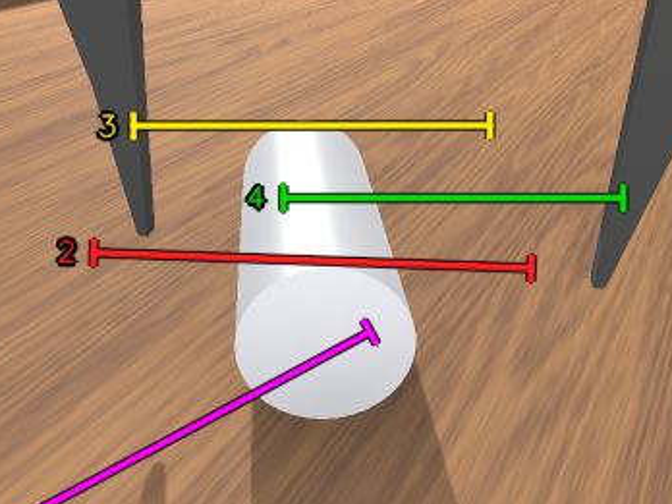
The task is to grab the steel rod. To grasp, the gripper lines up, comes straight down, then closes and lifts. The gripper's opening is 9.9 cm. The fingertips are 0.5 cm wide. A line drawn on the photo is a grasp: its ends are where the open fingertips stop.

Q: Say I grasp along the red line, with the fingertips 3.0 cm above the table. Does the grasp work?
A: No
